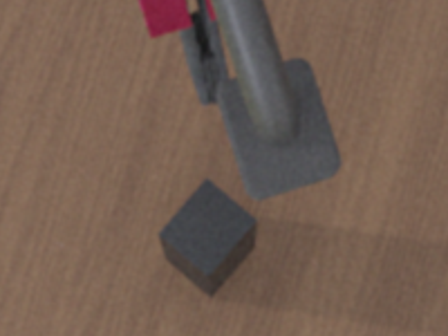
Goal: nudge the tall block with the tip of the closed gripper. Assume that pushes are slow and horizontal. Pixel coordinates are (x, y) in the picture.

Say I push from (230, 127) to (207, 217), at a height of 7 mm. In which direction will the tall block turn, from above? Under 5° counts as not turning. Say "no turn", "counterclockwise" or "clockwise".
counterclockwise
